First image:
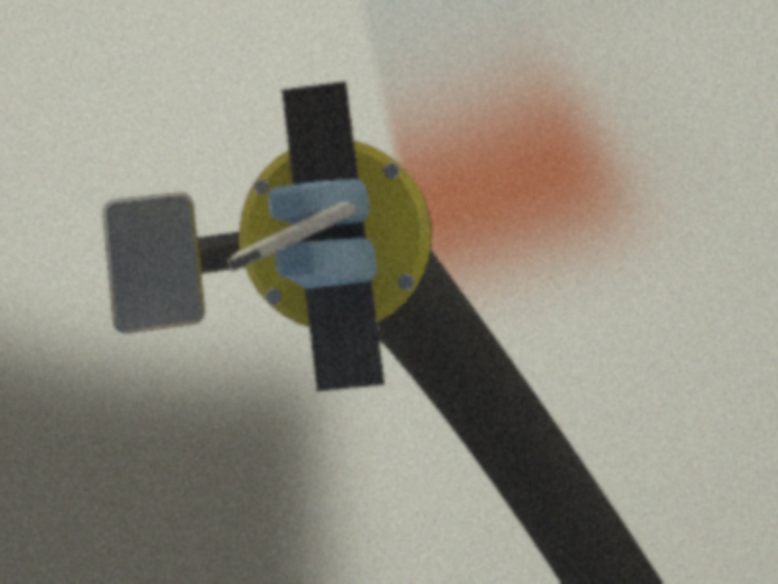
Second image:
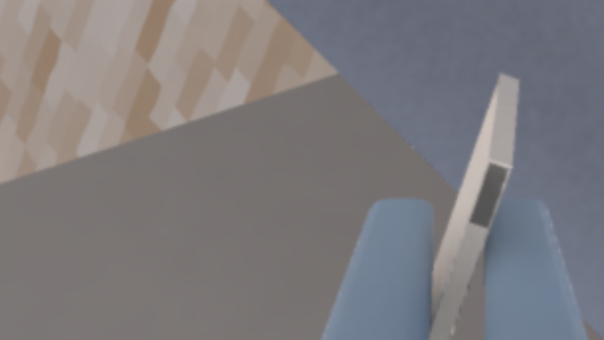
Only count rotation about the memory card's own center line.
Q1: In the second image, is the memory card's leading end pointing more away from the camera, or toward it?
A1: away

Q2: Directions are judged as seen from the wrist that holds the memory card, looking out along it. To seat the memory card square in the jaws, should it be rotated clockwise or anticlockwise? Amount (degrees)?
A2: anticlockwise, 19 degrees

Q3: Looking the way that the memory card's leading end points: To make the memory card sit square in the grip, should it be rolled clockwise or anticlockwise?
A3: anticlockwise
